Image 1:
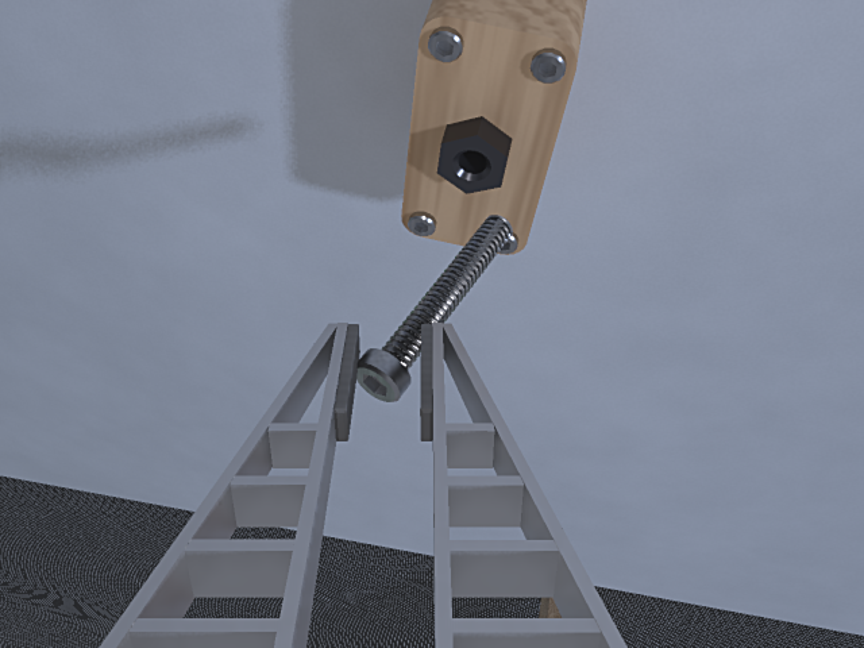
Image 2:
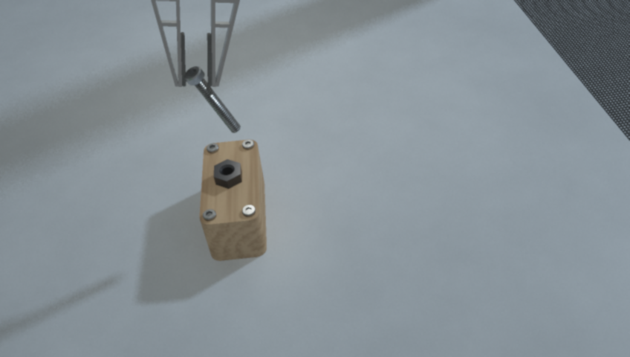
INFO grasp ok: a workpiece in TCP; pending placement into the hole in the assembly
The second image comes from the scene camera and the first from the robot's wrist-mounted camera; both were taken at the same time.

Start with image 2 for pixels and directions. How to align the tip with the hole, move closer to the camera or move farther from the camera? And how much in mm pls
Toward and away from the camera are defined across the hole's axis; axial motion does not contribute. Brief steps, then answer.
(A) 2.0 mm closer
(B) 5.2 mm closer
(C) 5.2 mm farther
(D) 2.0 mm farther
Image 2: tip at (236, 129), hole at (227, 169)
Image 1: tip at (499, 225), hole at (471, 165)
Let g be the gap along the axis, d the offset away from image 2's camera, and s the offset to the right in image 2
s ≈ 9.4 mm
In image 2 it looks 19.7 mm out along the axis: 0.71 g + 0.7 d - 0.01 s = 19.7
In image 1 it looks 9.6 mm out along the axis: 0.66 g - 0.74 d - 0.16 s = 9.6
Solving: g = 22.7 mm, d = 5.2 mm
Answer: B

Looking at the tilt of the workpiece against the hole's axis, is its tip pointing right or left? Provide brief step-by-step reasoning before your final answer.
Tip at (236, 129)
30 mm back along its center line: (206, 90)
If it were straight, that would be at (226, 83)
The difference has a component of 21.6 px left
At about 2.07 px/mm, that's 21.6 / 2.07 = 10.4 mm
Its tail end leans asin(10.4 / 30) = 20° that way, so its tip points right
Answer: right

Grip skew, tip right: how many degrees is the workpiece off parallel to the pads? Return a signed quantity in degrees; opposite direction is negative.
32
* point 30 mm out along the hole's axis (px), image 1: (445, 266)
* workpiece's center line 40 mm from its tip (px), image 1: (384, 373)
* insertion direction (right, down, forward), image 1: [0.20, -0.78, 0.60]
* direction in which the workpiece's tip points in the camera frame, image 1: [0.53, -0.68, 0.51]
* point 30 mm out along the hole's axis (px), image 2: (217, 128)
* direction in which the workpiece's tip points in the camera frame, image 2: [0.40, 0.57, 0.72]
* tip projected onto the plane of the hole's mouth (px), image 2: (242, 159)
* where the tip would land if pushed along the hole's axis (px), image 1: (515, 149)

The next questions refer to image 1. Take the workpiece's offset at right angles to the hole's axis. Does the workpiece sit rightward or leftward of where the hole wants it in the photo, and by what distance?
Rightward, 8.3 mm
